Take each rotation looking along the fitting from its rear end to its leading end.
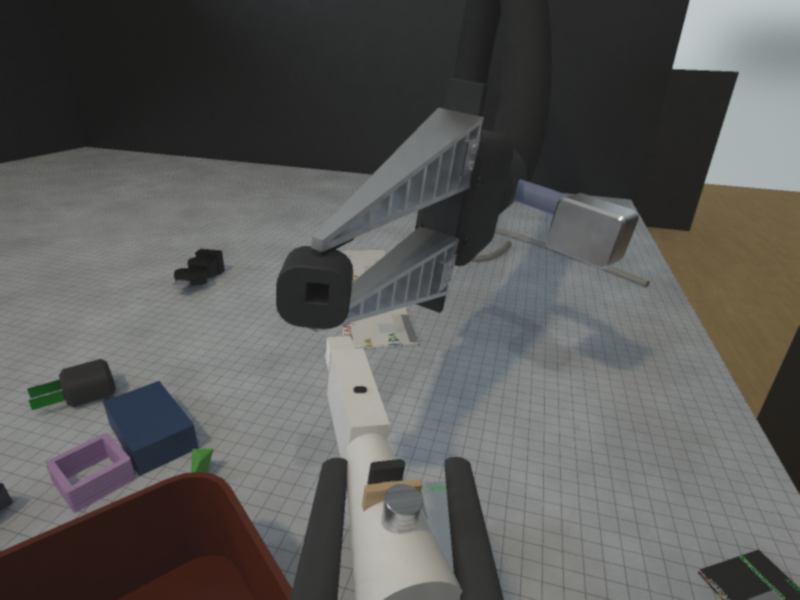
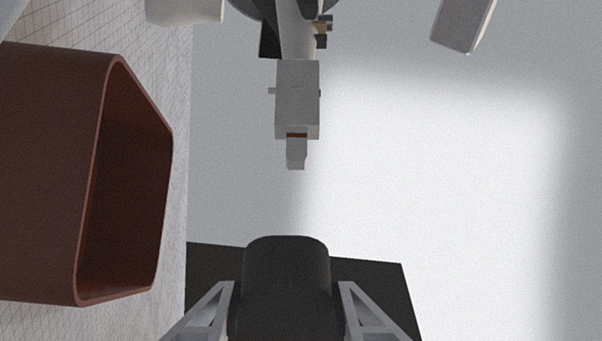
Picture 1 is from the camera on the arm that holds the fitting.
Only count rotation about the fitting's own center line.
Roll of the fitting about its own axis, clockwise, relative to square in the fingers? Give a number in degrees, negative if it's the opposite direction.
8.5
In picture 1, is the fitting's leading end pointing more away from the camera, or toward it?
away
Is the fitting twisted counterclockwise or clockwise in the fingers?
clockwise
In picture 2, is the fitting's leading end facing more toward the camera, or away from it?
toward
